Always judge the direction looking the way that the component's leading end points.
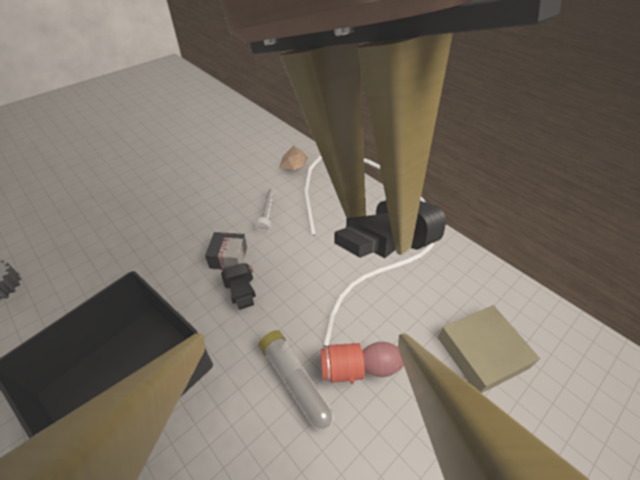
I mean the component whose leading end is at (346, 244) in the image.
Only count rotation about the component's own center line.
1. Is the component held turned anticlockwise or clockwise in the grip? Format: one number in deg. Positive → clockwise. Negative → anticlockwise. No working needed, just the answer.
-4
